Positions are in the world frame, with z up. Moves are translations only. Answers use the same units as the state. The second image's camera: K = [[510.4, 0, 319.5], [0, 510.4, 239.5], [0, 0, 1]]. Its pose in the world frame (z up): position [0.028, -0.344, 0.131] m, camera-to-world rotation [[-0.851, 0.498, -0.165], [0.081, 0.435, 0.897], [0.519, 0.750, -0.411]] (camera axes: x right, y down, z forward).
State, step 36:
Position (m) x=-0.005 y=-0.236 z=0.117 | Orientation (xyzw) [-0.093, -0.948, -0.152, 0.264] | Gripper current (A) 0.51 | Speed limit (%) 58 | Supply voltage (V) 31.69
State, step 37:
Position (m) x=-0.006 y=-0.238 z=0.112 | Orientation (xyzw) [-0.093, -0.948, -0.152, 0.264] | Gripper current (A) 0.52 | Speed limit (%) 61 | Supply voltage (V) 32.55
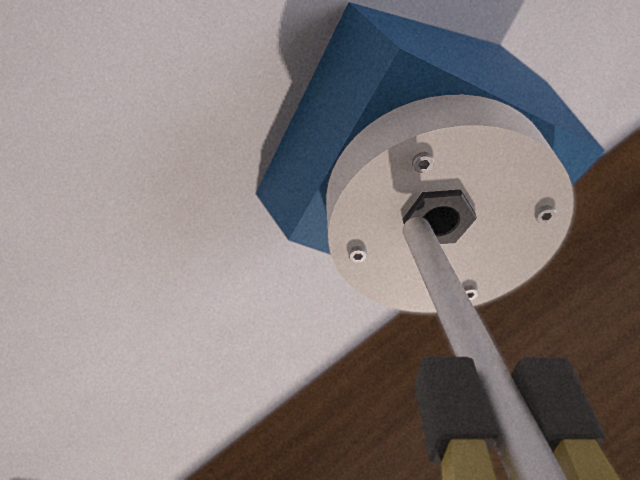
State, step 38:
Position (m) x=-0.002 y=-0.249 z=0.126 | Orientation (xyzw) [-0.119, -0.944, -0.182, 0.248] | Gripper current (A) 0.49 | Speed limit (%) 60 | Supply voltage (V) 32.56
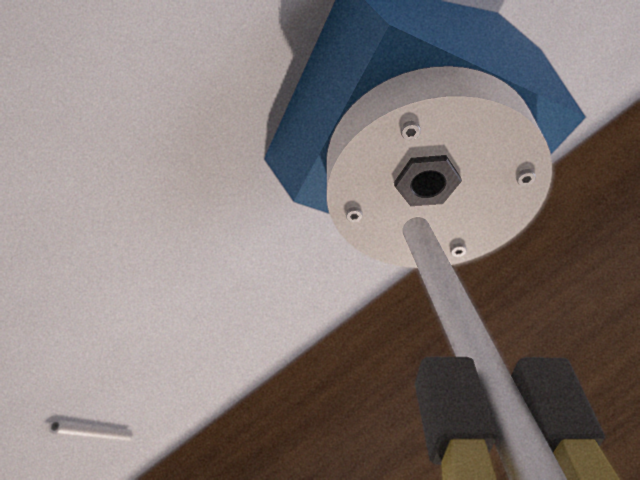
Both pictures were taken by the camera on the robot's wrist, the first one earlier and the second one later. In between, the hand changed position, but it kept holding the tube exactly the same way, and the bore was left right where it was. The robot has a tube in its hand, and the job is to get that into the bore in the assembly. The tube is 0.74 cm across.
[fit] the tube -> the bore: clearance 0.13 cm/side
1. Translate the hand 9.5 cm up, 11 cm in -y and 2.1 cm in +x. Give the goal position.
x=0.019 y=-0.359 z=0.221
